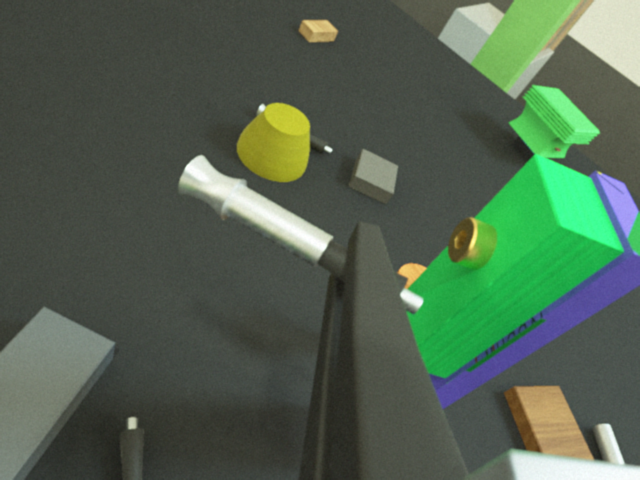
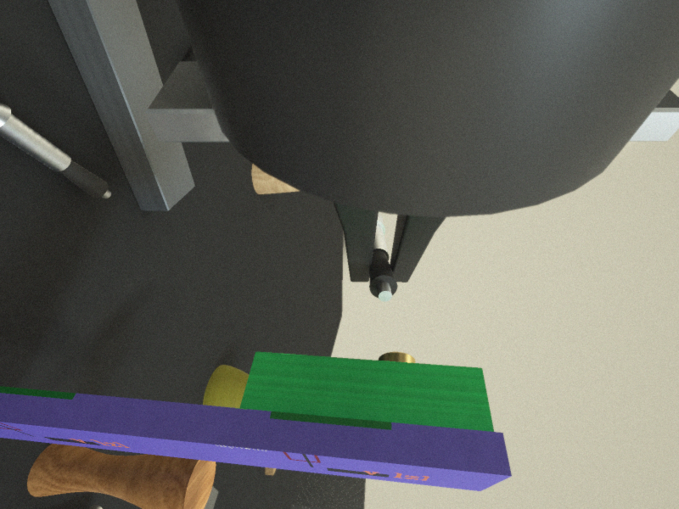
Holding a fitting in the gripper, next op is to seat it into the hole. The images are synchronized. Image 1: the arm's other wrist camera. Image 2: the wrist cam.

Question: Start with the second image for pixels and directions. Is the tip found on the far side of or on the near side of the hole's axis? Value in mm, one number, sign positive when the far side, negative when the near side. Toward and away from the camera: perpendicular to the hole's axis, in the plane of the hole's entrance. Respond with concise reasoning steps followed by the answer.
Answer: The second image: tip at (385, 296), hole at (396, 359)
The first image: tip at (418, 306), hole at (460, 239)
Let g be the gap along the axis, d the offset away from the second image's camera, and s the offset to the right in the second image
s ≈ -3.2 mm
In the second image it looks 16.2 mm out along the axis: 0.91 g - 0.41 d - 0.01 s = 16.2
In the first image it looks 2.5 mm out along the axis: 0.88 g + 0.34 d - 0.32 s = 2.5
Solving: g = 9.1 mm, d = -19.2 mm
So: -19.2
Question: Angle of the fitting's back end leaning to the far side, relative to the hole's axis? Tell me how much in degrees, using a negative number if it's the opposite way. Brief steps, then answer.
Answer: Tip at (385, 296)
30 mm back along its center line: (375, 246)
If it were straight, that would be at (386, 221)
The difference has a component of 21.3 px to the far side
At about 2.08 px/mm, that's 21.3 / 2.08 = 10.2 mm
Its back end leans asin(10.2 / 30) = 20° that way, so its tip points to the near side
So: 20
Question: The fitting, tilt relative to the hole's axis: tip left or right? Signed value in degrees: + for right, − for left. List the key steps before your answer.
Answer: Tip at (385, 296)
30 mm back along its center line: (375, 246)
If it were straight, that would be at (386, 221)
The difference has a component of 10.7 px left
At about 2.95 px/mm, that's 10.7 / 2.95 = 3.6 mm
Its back end leans asin(3.6 / 30) = 7° that way, so its tip points right
So: 7
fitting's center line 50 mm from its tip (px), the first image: (207, 184)
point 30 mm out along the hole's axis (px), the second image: (395, 278)
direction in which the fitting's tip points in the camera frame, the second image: [-0.01, 0.47, -0.88]
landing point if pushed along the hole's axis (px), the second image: (384, 326)
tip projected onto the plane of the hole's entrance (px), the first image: (457, 320)
